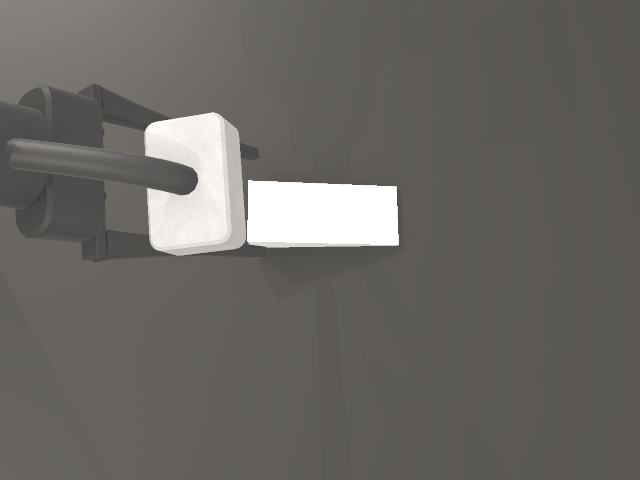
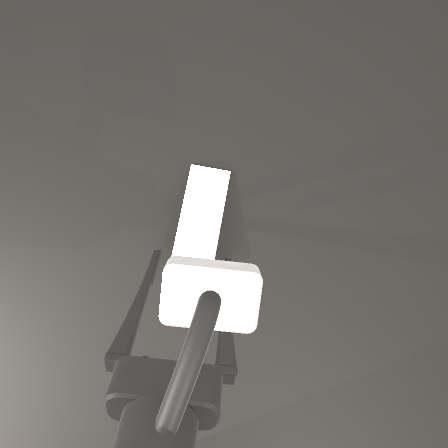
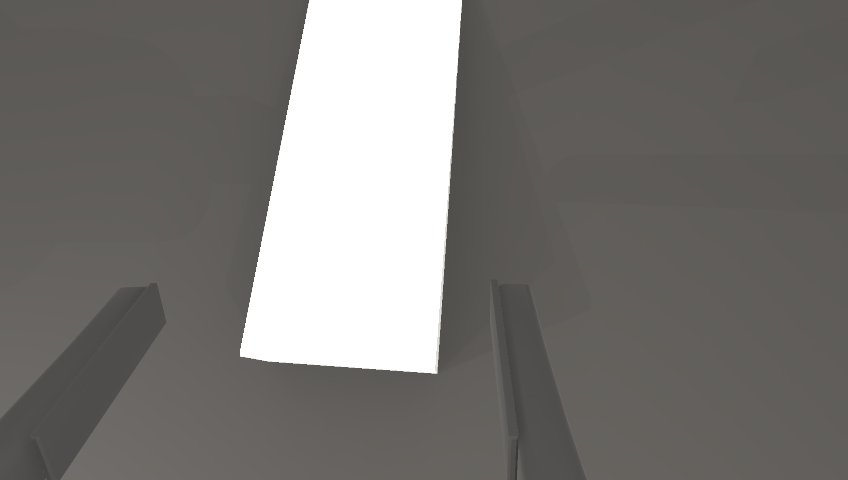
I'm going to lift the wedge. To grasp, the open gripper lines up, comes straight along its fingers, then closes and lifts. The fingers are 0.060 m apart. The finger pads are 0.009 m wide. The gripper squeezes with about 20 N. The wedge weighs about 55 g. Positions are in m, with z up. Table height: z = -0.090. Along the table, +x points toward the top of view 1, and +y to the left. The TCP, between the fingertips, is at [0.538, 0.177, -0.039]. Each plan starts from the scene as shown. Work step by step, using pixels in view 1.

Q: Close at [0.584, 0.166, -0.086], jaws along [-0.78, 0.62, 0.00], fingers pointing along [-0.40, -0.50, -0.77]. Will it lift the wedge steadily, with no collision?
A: Open fingertips: [254, 190] and [306, 128]
Their height above the table: 0.004 m
Way in: a finger hits the wedge at [249, 184].
Answer: No.

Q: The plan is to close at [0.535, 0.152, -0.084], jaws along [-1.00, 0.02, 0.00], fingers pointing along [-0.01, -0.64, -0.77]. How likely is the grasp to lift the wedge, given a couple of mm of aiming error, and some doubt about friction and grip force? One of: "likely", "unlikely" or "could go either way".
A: Open fingertips: [297, 264] and [299, 182]
Their height above the table: 0.006 m
Way in: clear.
The fingers overlap it by 0.022 m from their tips.
Width at the pads: 0.043 m
Once gripped, the pads press on it head-on.
Weight: about 55 g
Center of mass: [304, 215]
The pads can hold that.
Answer: likely

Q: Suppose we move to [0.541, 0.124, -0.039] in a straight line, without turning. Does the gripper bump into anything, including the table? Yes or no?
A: Path of the gripper's tip: [258, 203] to [339, 199]
Height above the table: 0.051 m to 0.051 m
Nothing is in the way.
Answer: No

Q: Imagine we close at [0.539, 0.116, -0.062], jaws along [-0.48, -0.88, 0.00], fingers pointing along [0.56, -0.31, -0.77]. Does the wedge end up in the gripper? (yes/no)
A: Open fingertips: [312, 190] and [389, 231]
Their height above the table: 0.028 m
Way in: clear.
Between the pads: nothing. They close 0.013 m to the side of it.
Answer: no

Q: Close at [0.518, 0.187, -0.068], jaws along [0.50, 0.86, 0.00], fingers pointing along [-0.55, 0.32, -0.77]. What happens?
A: Open fingertips: [210, 221] and [284, 264]
Their height above the table: 0.022 m
Way in: clear.
The fingers overlap it by 0.006 m from their tips.
They meet a corner or a slope.
That's too steep for friction to hold.
Answer: It slips out of the fingers as they lift.
